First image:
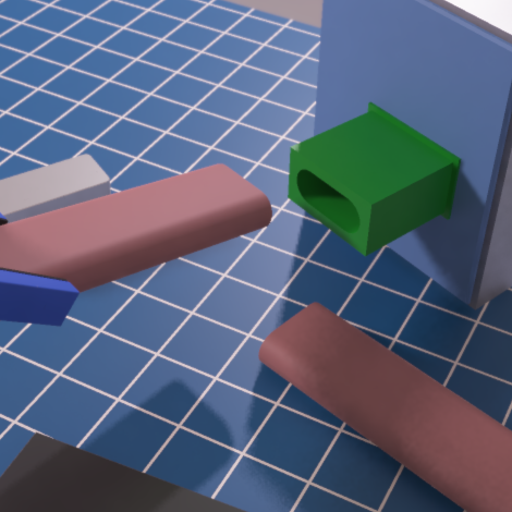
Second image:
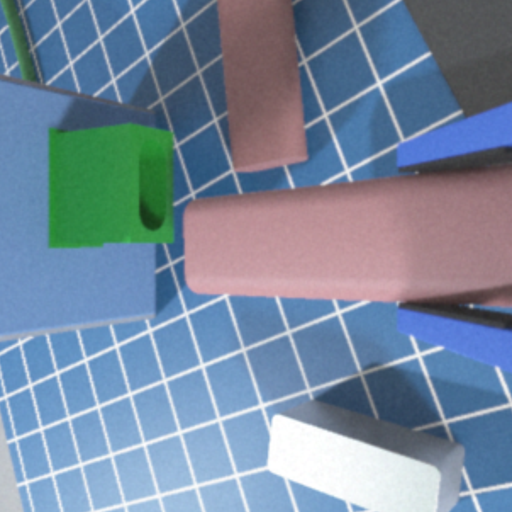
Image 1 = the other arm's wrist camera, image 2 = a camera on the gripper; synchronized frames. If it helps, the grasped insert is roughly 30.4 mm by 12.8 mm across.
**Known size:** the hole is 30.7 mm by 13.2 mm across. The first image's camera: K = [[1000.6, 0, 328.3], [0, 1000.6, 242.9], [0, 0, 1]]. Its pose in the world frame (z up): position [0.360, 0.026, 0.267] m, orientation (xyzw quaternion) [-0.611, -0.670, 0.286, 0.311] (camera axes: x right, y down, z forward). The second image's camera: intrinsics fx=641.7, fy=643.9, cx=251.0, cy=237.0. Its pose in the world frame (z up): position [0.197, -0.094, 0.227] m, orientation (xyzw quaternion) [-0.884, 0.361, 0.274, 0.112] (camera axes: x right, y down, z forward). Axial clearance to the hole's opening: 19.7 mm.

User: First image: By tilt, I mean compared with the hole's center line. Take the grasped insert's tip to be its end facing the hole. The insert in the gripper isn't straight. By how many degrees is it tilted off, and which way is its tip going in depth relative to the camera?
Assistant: 9°, tip away from the camera
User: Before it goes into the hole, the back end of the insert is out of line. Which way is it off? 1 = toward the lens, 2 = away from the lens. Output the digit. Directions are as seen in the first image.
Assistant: 1
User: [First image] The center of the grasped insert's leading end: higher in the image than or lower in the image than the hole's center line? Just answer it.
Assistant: Higher
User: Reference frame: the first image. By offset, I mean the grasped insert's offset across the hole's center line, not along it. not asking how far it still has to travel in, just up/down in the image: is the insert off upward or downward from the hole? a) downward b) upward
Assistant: b
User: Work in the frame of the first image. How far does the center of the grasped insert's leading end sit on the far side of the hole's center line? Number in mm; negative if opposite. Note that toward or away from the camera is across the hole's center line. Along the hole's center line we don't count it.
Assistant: 15
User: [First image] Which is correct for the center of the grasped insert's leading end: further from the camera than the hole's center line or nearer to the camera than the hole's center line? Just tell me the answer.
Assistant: Further
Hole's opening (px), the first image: (327, 201)
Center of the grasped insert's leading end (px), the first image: (241, 195)
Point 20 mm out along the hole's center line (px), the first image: (280, 224)
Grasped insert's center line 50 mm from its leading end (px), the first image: (112, 236)
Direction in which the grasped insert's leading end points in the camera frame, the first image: [0.70, -0.27, 0.67]
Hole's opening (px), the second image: (152, 185)
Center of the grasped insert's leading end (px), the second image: (200, 246)
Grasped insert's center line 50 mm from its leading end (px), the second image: (323, 241)
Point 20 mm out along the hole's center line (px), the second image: (198, 182)
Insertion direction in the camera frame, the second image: [-0.83, 0.00, 0.56]
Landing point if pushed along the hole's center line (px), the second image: (154, 245)
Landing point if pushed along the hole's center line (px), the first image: (287, 173)
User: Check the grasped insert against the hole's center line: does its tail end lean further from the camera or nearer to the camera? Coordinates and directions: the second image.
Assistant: Nearer
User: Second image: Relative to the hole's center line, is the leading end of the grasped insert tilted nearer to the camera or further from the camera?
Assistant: Further
